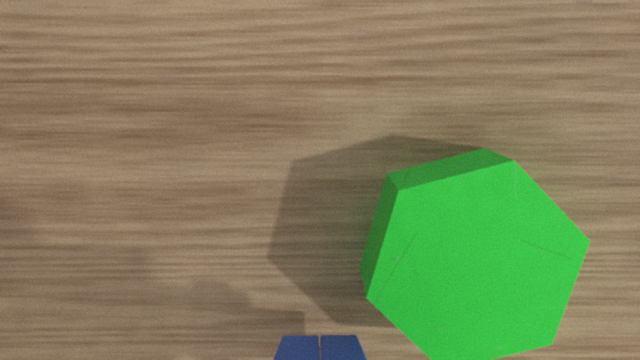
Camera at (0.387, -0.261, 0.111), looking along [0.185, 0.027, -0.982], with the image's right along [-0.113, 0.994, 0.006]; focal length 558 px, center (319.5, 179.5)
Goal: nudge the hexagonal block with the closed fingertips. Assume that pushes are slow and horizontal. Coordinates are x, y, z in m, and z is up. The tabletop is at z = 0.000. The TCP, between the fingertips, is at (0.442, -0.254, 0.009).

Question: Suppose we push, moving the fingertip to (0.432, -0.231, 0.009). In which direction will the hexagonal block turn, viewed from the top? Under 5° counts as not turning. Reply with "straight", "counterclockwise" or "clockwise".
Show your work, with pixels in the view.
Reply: The push goes from (319, 359) to (442, 324).
In the view, it goes mostly right.
The center of mass is at (465, 254).
The push's line passes below the center of mass.
Pushing right, below the center of mass, turns it counterclockwise.
Answer: counterclockwise
